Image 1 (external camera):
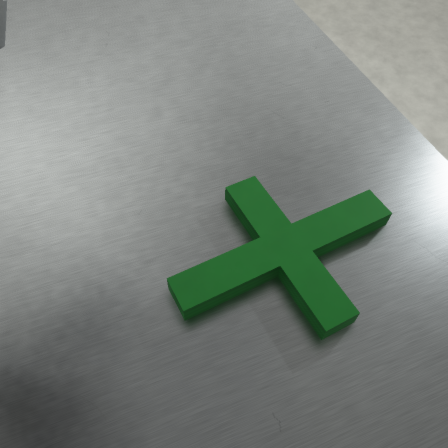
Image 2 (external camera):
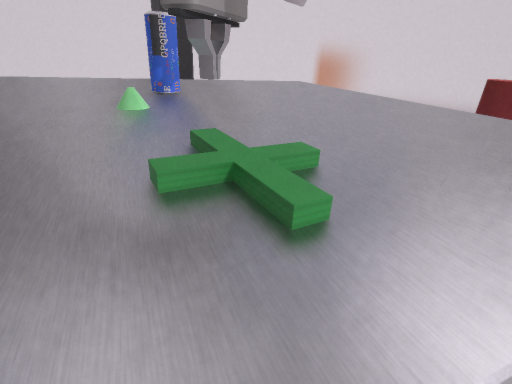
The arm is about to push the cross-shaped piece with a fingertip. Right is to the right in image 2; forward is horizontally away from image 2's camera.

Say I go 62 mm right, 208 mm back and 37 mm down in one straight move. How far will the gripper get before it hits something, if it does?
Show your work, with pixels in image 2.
Path of the gripper's tip: (210, 78) to (255, 156)
Height above the table: 44 mm to 8 mm
After 186 mm, a finger hits the cross-shaped piece at (230, 136).
Answer: About 186 mm
